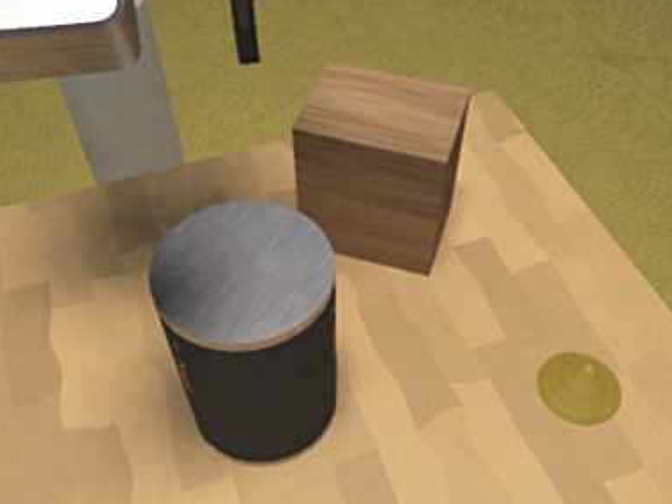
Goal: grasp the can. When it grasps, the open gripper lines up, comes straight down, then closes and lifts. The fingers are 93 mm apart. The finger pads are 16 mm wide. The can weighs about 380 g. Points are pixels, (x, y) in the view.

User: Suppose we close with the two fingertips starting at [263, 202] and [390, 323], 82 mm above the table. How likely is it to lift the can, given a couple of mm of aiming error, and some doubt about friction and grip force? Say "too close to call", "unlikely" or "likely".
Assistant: unlikely
